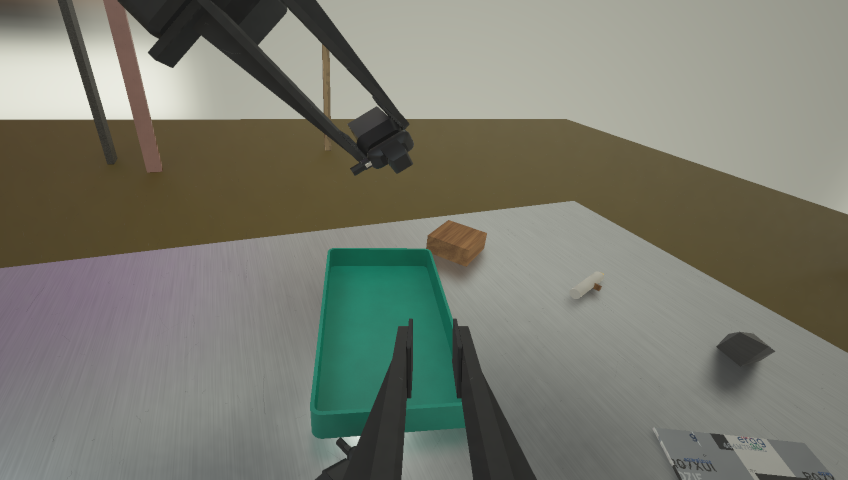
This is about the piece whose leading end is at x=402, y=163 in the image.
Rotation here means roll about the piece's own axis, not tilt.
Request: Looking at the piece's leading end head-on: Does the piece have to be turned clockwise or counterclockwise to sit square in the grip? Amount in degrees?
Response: counterclockwise, 15.4°

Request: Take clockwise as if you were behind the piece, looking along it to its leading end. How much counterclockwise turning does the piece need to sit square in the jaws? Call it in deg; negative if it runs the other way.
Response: -15.4
